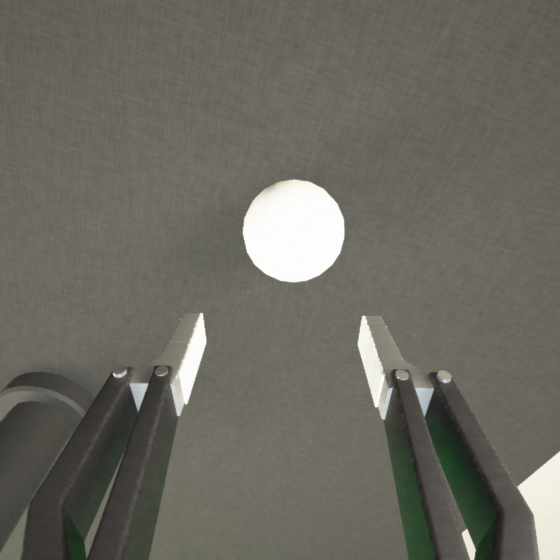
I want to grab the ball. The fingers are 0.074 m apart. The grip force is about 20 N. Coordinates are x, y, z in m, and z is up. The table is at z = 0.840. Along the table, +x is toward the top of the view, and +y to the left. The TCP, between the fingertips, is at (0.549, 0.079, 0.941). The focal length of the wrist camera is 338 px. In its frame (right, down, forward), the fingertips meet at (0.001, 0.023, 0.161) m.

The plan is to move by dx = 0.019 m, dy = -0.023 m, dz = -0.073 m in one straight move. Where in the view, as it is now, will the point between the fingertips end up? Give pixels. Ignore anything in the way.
(318, 233)

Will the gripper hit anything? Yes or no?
Yes
